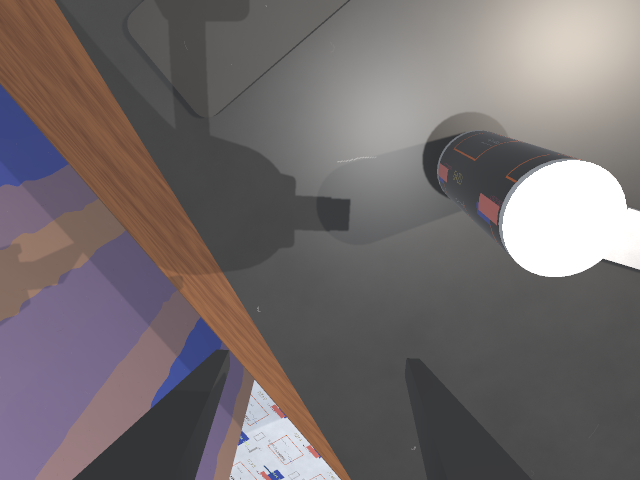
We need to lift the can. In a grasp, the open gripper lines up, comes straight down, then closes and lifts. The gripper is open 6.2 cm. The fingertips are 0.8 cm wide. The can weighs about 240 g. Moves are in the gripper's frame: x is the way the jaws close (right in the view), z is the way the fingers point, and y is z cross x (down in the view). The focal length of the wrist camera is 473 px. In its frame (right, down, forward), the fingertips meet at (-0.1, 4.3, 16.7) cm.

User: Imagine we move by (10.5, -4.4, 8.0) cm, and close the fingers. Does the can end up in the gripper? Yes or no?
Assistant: Yes

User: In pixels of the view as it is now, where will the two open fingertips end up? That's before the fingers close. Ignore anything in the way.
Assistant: (478, 198) and (607, 203)

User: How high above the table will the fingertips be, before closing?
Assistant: 11.1 cm
